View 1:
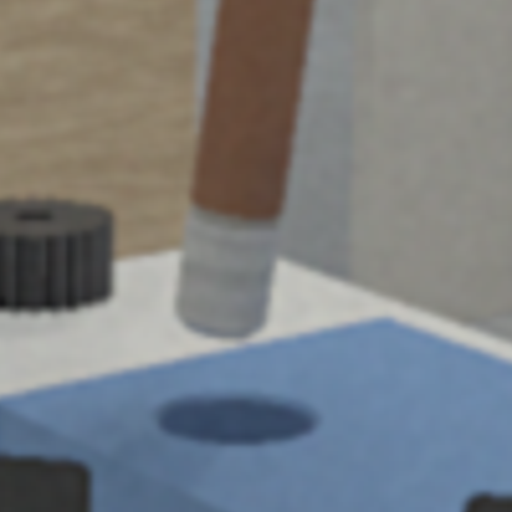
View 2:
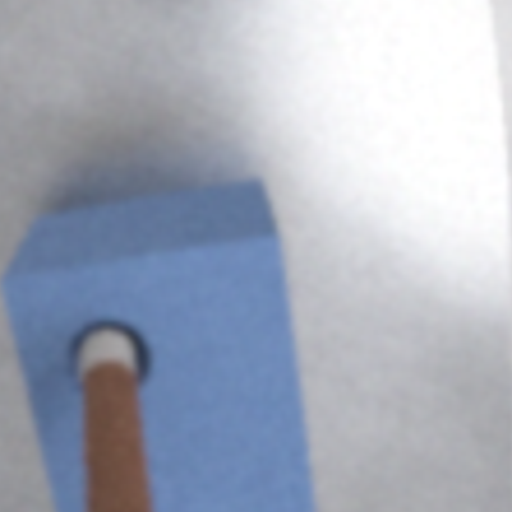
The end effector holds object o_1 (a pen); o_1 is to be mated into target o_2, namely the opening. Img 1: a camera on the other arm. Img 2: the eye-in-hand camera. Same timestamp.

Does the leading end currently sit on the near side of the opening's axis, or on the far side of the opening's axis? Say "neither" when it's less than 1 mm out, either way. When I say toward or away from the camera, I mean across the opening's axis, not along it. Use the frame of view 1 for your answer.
Far side

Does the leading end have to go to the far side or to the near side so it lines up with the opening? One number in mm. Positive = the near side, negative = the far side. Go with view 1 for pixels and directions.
3.8

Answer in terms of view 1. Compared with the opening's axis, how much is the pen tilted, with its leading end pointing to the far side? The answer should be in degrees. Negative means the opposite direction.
1

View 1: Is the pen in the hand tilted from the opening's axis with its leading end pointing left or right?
Left

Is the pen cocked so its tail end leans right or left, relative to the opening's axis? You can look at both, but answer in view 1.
Right

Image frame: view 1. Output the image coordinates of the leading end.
[218, 328]

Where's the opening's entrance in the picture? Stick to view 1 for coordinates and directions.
[236, 417]

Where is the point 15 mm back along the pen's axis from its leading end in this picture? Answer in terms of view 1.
[243, 159]

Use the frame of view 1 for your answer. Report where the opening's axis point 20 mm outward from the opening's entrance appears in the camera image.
[238, 186]

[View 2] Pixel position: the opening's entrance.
[108, 360]

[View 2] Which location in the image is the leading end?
[107, 351]

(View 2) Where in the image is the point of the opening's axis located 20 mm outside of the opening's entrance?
[98, 412]

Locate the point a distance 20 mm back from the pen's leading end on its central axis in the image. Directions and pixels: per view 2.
[111, 415]

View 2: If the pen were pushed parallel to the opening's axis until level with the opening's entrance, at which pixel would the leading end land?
[110, 336]

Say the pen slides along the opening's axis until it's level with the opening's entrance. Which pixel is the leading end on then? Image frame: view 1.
[217, 403]
